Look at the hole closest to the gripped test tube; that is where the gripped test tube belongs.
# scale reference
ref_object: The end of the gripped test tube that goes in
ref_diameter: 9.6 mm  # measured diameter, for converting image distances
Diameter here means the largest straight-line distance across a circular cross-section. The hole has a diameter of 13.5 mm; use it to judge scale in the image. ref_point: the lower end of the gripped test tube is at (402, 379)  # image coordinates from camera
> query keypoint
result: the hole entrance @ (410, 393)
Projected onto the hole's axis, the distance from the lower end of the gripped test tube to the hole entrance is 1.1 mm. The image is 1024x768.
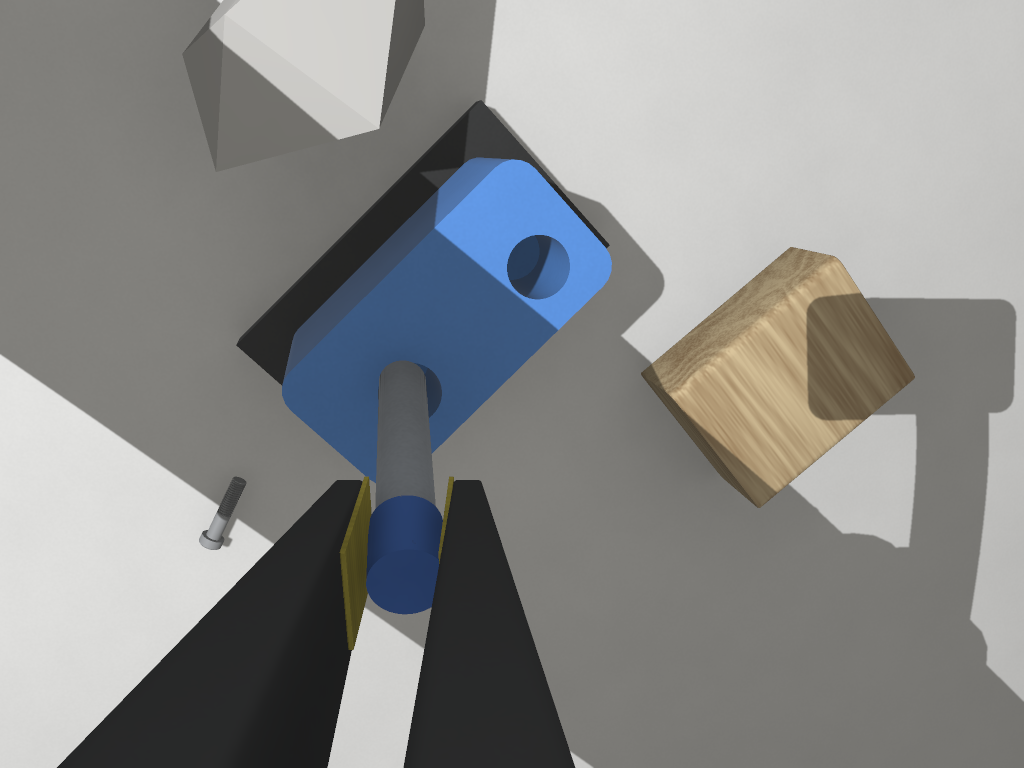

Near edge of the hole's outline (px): (401, 364)
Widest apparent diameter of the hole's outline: 64 px
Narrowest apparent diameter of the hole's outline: 61 px
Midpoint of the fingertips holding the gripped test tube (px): (411, 521)
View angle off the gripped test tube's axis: 26°
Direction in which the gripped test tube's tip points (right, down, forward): [-0.12, -0.45, 0.89]
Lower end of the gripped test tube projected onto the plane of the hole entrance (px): (402, 378)

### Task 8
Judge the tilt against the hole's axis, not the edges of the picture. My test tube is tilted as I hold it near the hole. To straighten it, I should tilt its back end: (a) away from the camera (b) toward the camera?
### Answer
b

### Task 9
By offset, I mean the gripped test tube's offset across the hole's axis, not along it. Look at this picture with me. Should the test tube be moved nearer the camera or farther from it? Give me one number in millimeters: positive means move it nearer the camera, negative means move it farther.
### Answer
-4 mm

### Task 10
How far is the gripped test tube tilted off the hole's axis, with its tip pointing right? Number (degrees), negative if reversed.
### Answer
+6
